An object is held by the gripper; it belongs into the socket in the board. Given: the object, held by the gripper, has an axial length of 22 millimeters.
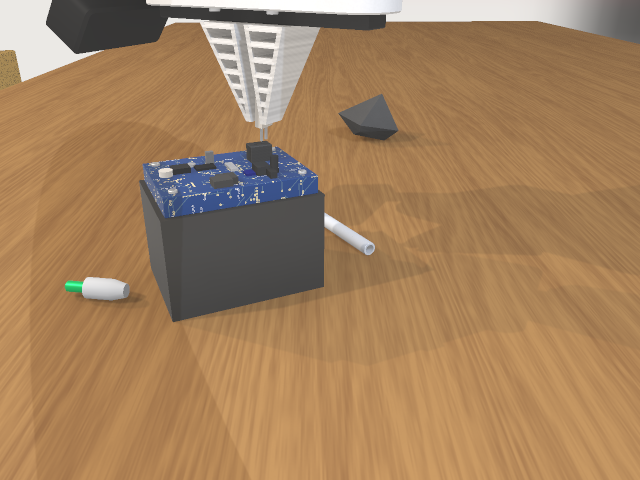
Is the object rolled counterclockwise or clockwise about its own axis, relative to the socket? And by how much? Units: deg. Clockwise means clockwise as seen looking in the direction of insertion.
Hard to tell from this view: probably between 9° counterclockwise and 60° counterclockwise. I'd look again from closer, or from another side.
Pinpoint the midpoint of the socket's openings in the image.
[258, 143]
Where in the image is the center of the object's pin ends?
[263, 139]
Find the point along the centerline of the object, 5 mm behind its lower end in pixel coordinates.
[263, 130]
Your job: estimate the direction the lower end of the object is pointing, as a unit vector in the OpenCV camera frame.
[-0.05, 0.84, 0.54]
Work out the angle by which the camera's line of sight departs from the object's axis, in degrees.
67°
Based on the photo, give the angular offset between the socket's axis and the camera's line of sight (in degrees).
74°
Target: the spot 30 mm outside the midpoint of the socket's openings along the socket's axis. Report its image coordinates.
[256, 81]
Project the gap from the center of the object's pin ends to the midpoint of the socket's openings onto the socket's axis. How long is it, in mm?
1.7 mm
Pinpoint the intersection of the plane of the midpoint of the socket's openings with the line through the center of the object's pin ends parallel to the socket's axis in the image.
[263, 143]
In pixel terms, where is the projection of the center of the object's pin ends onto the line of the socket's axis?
[258, 140]
